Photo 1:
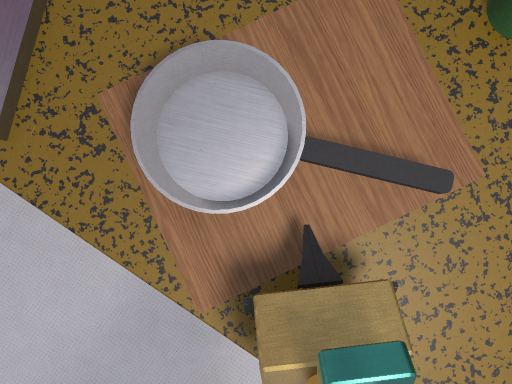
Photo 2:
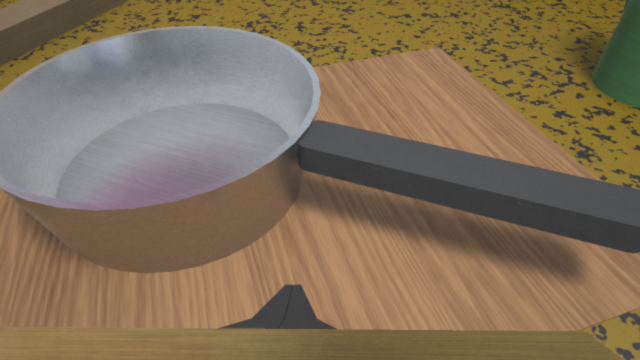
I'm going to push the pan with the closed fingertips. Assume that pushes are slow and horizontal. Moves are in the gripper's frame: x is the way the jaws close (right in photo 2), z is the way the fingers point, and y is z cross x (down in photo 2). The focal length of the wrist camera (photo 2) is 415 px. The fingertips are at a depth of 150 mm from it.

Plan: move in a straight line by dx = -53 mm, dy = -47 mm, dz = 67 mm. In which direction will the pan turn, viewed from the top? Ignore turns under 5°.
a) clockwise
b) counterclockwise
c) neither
c

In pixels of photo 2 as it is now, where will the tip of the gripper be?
(198, 152)

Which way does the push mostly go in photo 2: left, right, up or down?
up
